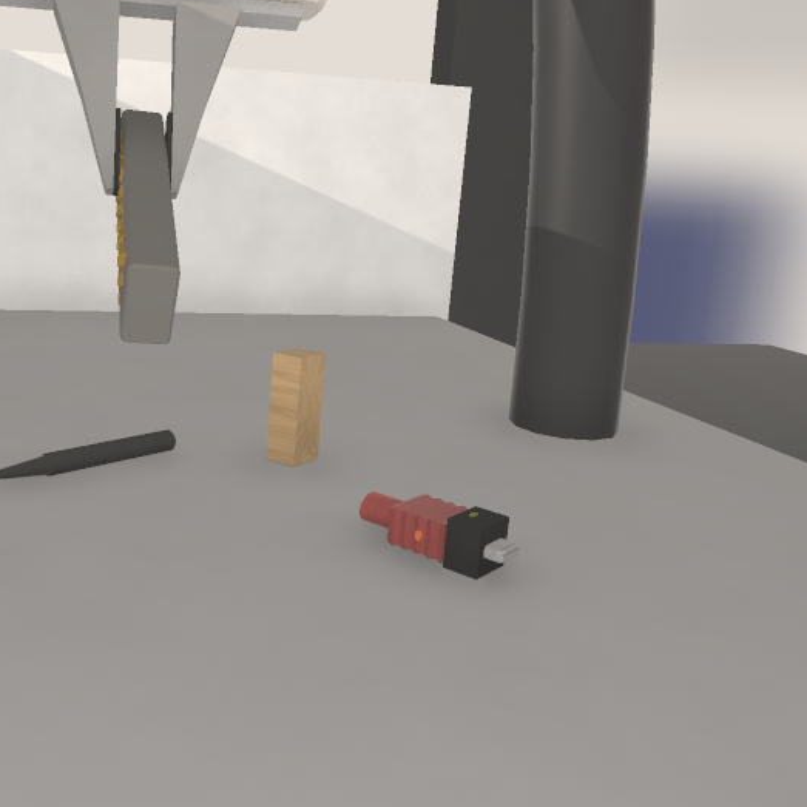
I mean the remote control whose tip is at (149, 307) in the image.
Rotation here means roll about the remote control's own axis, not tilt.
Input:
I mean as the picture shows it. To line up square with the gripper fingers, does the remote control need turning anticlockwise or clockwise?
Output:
Anticlockwise
